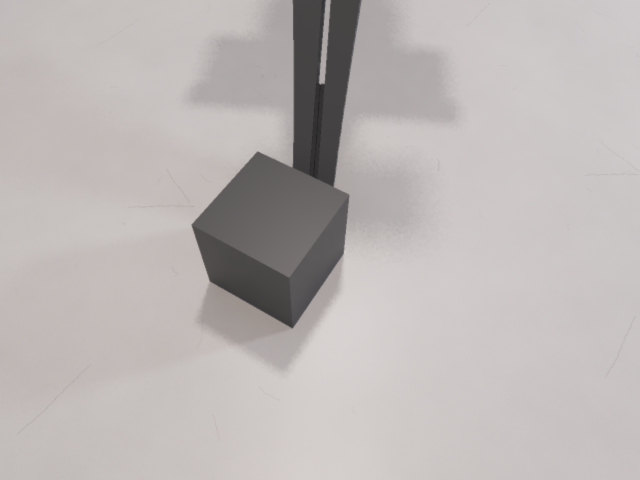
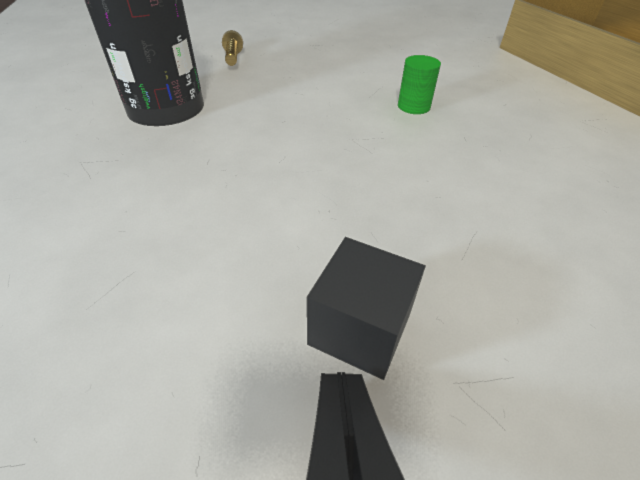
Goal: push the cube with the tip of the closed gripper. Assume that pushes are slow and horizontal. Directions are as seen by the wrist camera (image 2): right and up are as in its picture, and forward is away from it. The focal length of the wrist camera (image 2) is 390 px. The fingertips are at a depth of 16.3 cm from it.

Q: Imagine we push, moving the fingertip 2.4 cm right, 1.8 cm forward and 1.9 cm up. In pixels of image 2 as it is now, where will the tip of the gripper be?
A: (389, 336)

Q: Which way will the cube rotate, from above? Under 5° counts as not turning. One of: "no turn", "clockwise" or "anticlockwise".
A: anticlockwise
